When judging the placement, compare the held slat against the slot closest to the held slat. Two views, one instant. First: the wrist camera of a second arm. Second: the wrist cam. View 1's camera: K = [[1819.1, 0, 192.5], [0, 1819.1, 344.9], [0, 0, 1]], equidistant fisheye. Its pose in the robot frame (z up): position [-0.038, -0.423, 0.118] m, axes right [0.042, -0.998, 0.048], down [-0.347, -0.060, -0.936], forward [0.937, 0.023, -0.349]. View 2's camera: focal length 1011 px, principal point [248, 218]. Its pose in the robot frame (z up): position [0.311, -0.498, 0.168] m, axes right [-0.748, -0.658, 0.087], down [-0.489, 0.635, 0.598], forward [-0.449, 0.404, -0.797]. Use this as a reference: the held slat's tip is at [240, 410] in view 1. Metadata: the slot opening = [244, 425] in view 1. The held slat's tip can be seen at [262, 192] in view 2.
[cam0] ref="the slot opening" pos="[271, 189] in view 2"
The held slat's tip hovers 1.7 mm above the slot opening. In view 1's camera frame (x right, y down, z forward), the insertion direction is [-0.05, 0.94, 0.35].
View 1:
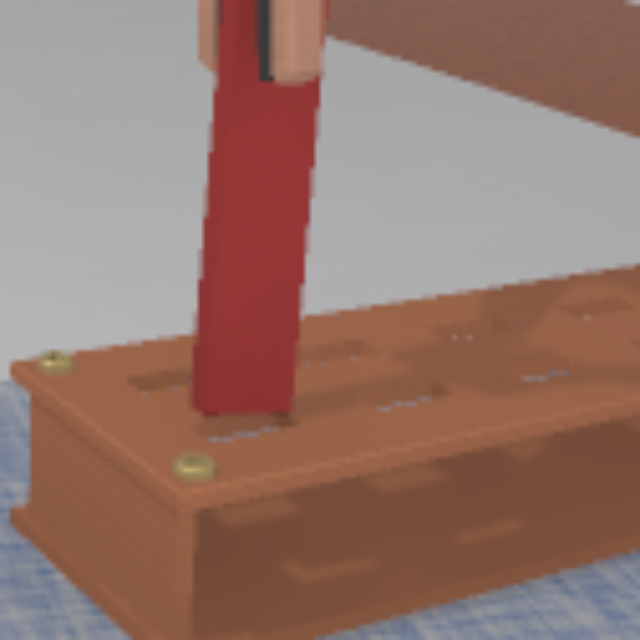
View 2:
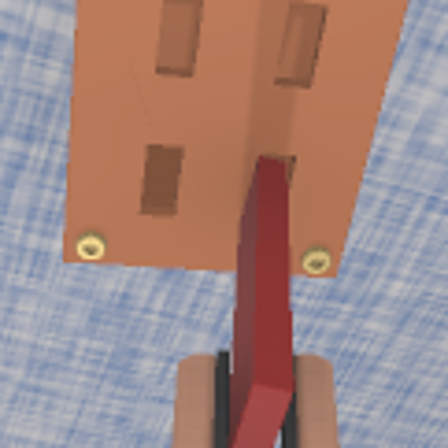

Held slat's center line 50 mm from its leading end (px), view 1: [267, 89]
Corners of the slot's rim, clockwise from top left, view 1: [187, 425], [277, 409], [301, 424], [210, 442]
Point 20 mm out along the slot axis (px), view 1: [252, 303]
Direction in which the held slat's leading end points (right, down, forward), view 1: [-0.08, 0.98, 0.19]
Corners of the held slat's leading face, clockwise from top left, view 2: [258, 155], [287, 161], [266, 228], [239, 222]
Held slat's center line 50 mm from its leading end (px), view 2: [260, 350]
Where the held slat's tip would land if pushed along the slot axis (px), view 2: [261, 187]
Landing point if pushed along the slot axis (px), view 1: [240, 420]

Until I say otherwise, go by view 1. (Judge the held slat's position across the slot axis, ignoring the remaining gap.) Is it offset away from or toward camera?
Away

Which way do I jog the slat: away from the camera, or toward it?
toward

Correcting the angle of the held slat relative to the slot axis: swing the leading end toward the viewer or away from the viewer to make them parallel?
Away

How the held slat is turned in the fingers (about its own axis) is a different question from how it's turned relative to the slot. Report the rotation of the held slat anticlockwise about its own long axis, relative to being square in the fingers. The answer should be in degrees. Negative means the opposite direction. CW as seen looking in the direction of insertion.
-14

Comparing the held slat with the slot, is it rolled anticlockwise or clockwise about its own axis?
Clockwise

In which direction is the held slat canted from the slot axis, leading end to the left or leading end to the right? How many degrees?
Left, 1°

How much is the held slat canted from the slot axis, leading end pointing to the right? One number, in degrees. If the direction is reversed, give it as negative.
-1

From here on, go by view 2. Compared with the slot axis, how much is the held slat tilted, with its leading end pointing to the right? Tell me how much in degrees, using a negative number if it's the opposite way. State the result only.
5

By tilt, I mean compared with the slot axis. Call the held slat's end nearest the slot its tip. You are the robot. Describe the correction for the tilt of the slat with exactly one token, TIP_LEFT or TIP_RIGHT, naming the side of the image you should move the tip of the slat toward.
TIP_LEFT
